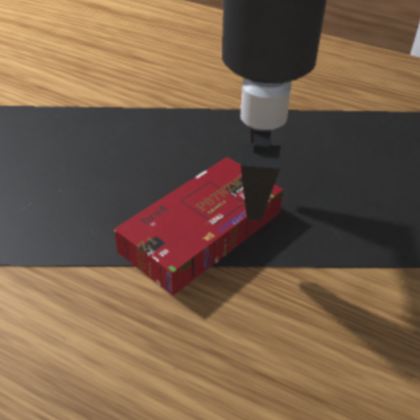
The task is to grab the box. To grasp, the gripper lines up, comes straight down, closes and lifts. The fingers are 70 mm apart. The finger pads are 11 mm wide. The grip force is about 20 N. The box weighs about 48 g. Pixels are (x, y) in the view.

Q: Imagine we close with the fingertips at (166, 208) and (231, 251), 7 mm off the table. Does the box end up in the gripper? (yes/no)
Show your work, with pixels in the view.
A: Way in: clear.
The fingers overlap it by 18 mm from their tips.
Width at the pads: 60 mm
Once gripped, the pads press on it head-on.
Weight: about 48 g
Center of mass: (202, 220), 6 mm horizontally from the middle of where it's gripped
The pads can hold that.
Answer: yes
